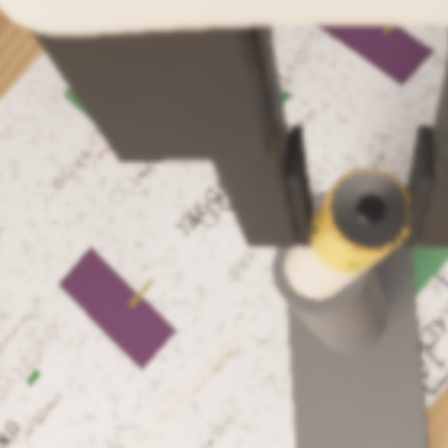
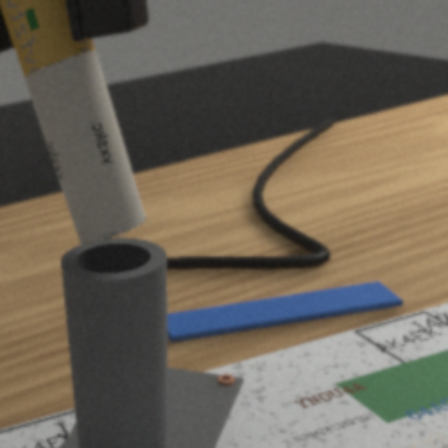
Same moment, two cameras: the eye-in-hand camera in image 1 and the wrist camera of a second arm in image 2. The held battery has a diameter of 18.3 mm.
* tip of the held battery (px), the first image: [317, 266]
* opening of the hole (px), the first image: [319, 266]
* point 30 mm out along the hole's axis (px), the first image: [299, 235]
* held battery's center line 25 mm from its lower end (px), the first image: [333, 248]
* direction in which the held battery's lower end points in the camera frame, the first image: [-0.21, 0.12, 0.97]
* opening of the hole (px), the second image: [113, 257]
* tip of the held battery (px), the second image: [113, 232]
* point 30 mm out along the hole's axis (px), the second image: [107, 140]
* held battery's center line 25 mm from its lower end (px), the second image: [82, 135]
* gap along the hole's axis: 6.3 mm
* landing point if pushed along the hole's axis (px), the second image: [114, 254]
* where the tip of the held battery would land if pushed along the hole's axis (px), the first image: [321, 272]
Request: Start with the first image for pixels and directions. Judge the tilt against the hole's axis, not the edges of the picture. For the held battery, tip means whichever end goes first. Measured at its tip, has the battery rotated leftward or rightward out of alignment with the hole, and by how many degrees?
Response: Leftward, 19°
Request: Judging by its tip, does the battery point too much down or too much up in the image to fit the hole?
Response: up
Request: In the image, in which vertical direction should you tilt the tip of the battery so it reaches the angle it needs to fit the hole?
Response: Down
